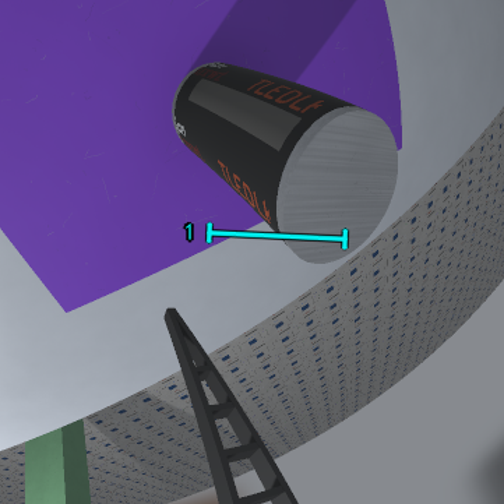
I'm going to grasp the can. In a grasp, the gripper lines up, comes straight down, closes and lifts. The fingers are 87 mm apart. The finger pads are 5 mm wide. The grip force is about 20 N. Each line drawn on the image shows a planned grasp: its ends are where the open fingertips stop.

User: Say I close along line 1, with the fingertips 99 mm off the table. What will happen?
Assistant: A finger catches its edge, and pushes it aside.
